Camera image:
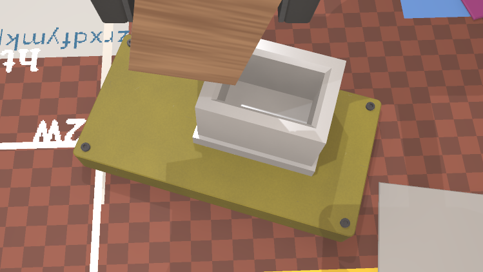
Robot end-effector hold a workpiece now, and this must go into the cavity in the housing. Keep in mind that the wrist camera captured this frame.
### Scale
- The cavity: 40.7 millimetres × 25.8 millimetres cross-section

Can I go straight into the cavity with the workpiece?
No. Swing the workpiece's tail end 14 deg left, pivoting on its lower end. Roll it 17 deg clockwise, as seen from its tail end. Move the workpiece 35.8 mm right. Then push it straight in.
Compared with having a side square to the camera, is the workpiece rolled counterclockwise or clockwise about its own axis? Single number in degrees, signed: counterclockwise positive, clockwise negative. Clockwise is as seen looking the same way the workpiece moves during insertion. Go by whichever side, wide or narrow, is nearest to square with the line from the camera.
+12
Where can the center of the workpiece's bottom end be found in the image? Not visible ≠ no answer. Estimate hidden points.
(183, 51)
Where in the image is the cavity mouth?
(272, 83)
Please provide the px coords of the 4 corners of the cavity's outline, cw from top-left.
(234, 46), (326, 70), (312, 122), (216, 96)
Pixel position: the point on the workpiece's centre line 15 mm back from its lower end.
(191, 24)
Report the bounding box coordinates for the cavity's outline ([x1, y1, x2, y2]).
[216, 46, 326, 122]
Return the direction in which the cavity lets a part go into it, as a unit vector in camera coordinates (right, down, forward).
[0.00, 0.30, 0.95]
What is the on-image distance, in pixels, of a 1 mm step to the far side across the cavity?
2.1
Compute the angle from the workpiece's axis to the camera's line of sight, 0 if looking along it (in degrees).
38
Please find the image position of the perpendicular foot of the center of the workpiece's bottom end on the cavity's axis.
(278, 55)
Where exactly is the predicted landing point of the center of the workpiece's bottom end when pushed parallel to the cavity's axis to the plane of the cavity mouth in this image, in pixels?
(187, 79)
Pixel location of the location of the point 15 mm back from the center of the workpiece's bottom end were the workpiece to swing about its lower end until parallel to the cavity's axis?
(180, 24)
